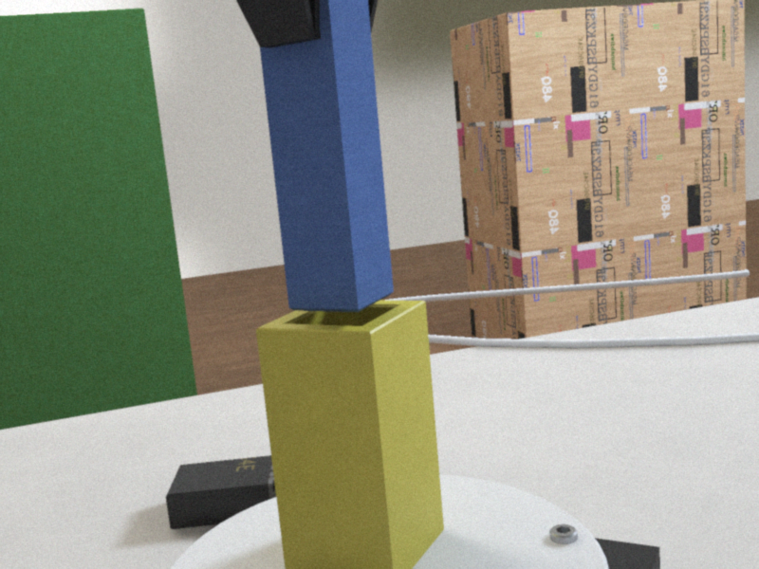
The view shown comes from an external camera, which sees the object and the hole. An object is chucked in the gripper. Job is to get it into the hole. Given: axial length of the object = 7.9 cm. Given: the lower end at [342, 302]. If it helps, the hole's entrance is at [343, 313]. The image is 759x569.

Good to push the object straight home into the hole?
Yes. It's lined up and straight, so slide it straight in.
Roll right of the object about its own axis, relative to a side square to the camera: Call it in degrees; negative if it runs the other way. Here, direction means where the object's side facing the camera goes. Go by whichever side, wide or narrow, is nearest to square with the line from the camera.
-30
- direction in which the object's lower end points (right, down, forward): [0.09, 0.98, 0.19]
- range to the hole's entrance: 20.3 cm
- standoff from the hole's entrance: 2.6 mm
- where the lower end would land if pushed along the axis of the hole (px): [343, 313]
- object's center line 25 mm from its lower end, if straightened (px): [331, 197]
